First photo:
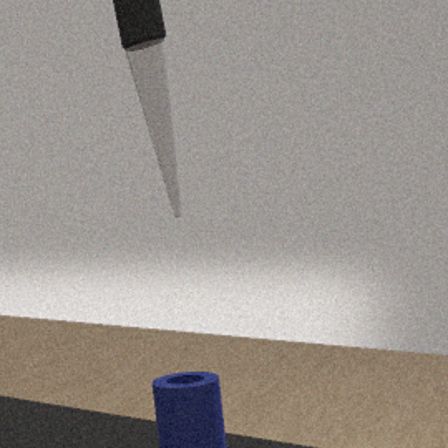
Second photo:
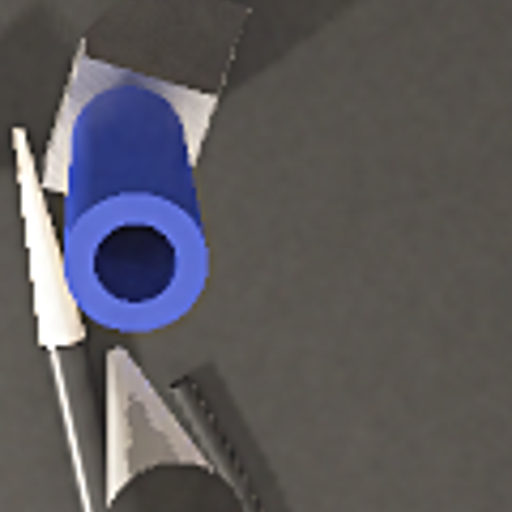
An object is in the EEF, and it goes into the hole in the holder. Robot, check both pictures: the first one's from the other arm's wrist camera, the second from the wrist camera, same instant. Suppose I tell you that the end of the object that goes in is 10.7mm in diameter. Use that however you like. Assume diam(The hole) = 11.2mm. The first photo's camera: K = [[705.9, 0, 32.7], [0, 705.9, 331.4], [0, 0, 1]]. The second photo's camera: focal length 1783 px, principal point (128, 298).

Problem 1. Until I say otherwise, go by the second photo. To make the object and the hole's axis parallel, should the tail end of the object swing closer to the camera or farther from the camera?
farther
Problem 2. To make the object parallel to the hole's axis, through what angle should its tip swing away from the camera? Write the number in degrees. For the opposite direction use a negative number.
-3
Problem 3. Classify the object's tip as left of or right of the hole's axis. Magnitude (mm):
2.5 mm left
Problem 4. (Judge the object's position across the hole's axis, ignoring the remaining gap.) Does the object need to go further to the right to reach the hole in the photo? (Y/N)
Y
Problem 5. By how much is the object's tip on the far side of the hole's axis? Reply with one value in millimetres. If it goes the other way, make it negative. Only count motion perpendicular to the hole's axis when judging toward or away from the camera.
-4.6
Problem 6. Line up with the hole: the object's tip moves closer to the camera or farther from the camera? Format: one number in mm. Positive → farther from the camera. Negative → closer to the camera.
4.6
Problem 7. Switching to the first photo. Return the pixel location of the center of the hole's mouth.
(185, 379)
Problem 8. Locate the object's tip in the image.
(178, 216)
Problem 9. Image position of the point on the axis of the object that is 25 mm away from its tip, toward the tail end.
(160, 125)
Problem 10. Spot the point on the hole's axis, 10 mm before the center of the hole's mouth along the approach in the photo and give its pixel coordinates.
(181, 346)
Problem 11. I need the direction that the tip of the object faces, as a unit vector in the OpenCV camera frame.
[0.23, 0.95, 0.19]
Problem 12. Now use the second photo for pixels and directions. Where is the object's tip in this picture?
(118, 357)
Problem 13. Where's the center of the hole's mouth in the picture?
(135, 263)
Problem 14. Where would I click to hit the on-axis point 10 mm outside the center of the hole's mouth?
(136, 287)
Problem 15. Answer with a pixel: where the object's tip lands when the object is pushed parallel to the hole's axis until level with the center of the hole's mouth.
(115, 231)
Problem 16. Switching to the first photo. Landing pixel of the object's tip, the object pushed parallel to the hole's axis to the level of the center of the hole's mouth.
(197, 381)
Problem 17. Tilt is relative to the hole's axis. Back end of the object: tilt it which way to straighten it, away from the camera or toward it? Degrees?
Away from the camera, 4°
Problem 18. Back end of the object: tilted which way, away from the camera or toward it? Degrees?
Toward the camera, 4°
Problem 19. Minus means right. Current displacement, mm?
-3.3 mm
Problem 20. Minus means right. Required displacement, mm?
3.3 mm
